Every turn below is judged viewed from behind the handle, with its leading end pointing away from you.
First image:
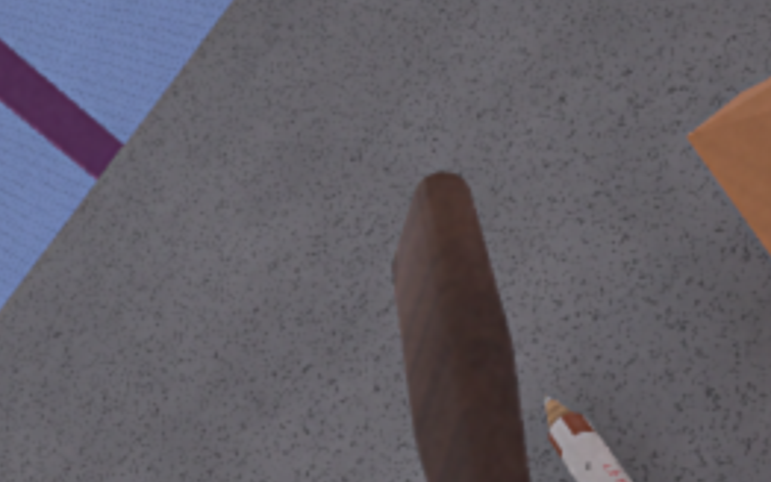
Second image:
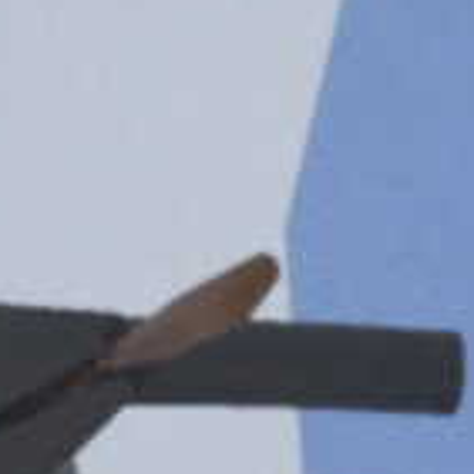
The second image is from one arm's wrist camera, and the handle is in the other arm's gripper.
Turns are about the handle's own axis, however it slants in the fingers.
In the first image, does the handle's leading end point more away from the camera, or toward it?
away
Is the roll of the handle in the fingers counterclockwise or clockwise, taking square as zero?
clockwise
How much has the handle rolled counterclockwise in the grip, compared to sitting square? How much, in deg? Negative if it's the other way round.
-16
